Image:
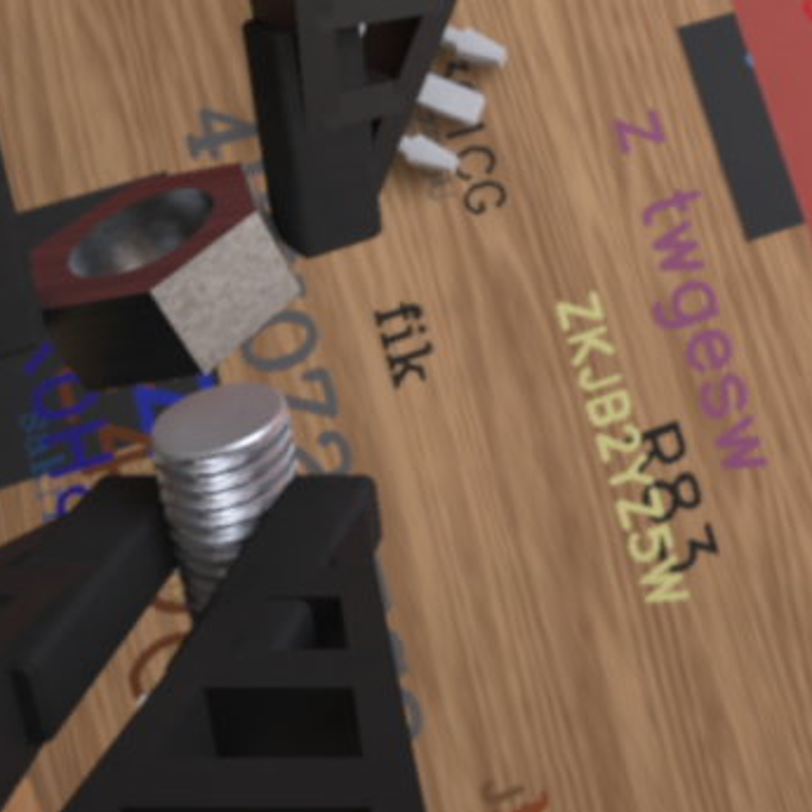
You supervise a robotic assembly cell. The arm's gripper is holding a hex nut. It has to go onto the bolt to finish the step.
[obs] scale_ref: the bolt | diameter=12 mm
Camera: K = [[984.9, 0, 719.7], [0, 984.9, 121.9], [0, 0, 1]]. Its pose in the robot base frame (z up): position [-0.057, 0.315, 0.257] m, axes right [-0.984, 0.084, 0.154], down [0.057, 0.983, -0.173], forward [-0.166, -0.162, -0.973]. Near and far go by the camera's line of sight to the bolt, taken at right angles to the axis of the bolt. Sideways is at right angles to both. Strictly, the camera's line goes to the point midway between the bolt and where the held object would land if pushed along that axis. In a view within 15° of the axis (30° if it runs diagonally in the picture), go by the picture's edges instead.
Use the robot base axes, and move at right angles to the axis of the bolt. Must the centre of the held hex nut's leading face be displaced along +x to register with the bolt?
No

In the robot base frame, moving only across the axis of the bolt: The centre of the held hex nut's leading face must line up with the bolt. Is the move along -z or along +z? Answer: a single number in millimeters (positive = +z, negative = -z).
6.0

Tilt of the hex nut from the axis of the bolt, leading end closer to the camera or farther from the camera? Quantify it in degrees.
6° farther

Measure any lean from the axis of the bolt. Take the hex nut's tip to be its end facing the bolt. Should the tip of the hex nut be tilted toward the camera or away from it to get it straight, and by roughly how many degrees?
Toward the camera, 6°

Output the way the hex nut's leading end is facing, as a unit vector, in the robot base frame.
[-0.22, 0.75, -0.62]

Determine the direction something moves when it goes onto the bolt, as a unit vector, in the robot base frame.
[0.00, 0.88, -0.48]

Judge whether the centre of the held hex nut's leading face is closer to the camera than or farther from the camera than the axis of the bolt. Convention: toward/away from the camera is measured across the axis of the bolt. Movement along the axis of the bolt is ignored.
Farther

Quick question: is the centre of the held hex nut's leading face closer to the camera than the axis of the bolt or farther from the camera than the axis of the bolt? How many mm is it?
7.5 mm farther
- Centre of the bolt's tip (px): (218, 415)
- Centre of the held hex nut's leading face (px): (194, 311)
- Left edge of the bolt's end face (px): (149, 435)
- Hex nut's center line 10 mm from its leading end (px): (144, 232)
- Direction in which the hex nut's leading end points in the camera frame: [0.19, 0.83, 0.52]
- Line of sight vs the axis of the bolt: 59°
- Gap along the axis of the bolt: 7.4 mm
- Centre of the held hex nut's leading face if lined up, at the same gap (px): (205, 346)
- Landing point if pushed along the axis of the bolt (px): (207, 377)
